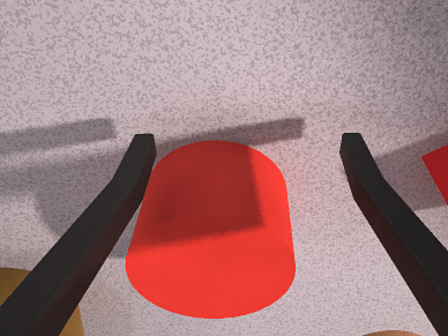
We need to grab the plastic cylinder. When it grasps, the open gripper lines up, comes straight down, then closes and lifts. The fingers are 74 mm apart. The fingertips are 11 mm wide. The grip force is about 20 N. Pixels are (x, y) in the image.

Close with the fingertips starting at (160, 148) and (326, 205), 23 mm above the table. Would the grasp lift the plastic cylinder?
No.
